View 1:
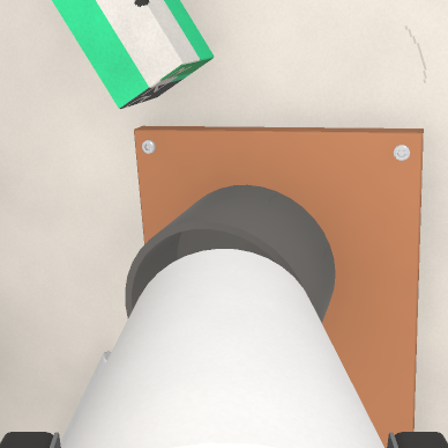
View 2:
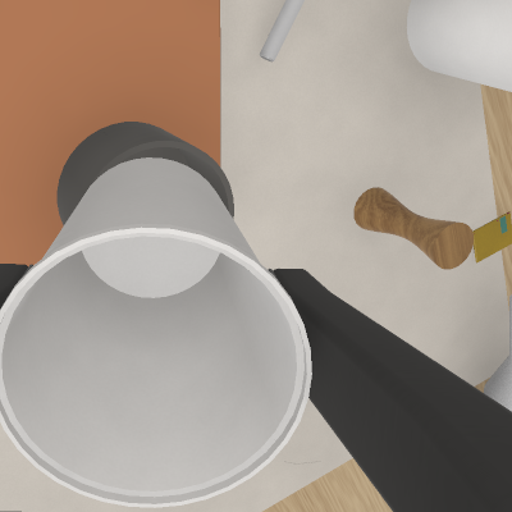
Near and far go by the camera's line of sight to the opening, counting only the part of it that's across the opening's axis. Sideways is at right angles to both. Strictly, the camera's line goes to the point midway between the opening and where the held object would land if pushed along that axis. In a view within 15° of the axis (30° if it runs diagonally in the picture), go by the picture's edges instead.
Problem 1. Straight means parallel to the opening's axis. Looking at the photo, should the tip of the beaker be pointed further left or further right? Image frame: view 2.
It should be pointed further left.
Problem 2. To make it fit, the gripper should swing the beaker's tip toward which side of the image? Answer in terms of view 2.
Left
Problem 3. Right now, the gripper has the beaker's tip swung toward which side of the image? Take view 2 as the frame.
Right
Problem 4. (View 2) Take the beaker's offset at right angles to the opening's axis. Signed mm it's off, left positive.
6 mm
